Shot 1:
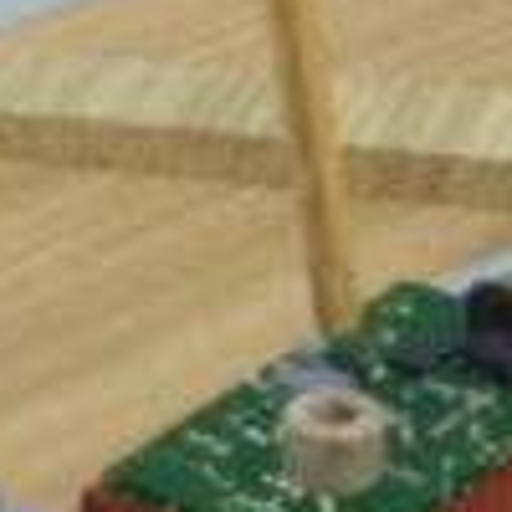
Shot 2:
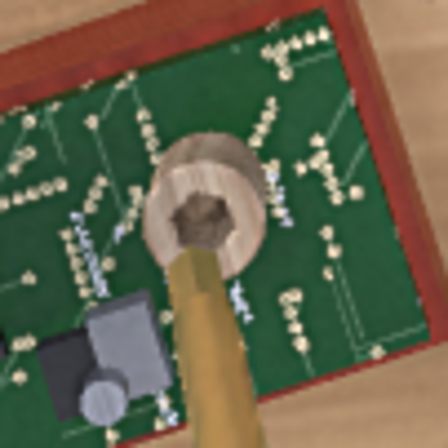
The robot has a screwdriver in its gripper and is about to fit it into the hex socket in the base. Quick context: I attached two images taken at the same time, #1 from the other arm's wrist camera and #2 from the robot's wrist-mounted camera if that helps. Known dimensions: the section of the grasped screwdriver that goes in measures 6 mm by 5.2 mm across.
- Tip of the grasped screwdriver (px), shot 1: [340, 325]
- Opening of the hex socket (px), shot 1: [333, 412]
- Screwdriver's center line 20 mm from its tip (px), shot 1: [317, 177]
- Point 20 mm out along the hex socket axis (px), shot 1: [339, 264]
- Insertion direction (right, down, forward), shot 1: [0.04, 0.78, 0.62]
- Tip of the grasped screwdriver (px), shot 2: [193, 272]
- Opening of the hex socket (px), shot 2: [203, 224]
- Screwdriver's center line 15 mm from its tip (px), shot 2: [210, 353]
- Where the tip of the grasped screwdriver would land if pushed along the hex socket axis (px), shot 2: [205, 215]
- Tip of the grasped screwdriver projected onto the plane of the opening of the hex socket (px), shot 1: [336, 415]

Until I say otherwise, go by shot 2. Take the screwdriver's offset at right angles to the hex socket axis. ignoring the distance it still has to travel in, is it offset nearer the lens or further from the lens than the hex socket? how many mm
nearer the lens, 1 mm

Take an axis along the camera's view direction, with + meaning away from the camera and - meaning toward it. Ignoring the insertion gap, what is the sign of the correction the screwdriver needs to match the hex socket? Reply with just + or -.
+

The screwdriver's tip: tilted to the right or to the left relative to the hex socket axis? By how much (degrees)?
11 deg left

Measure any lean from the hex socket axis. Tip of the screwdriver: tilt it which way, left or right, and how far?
11° to the right

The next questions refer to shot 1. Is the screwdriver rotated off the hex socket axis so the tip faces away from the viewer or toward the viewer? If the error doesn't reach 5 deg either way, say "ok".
Away

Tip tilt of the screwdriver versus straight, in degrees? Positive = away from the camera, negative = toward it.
+6°
